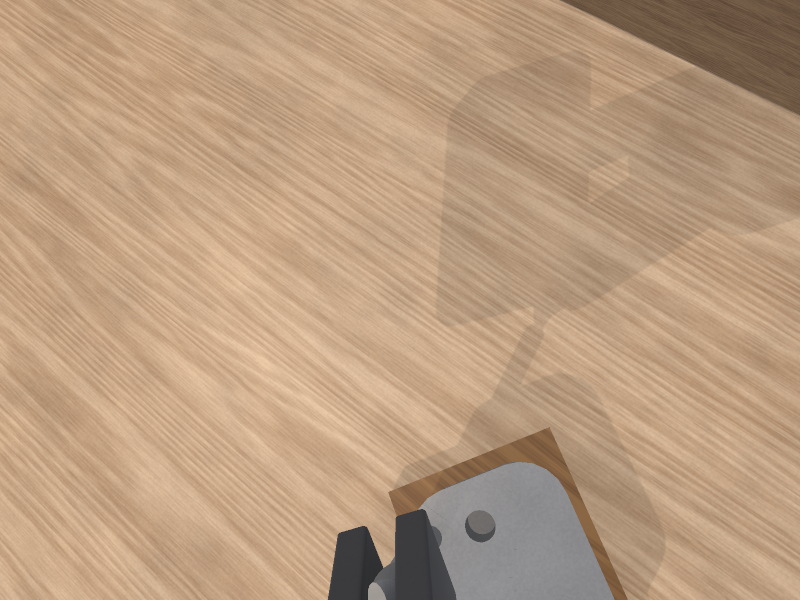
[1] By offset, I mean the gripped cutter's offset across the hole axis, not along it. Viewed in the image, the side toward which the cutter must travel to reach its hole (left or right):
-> Right

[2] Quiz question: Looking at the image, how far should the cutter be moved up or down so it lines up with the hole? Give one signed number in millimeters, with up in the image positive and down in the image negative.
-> +2.8 mm

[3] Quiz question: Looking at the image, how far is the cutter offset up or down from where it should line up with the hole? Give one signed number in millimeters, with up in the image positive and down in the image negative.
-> -2.8 mm
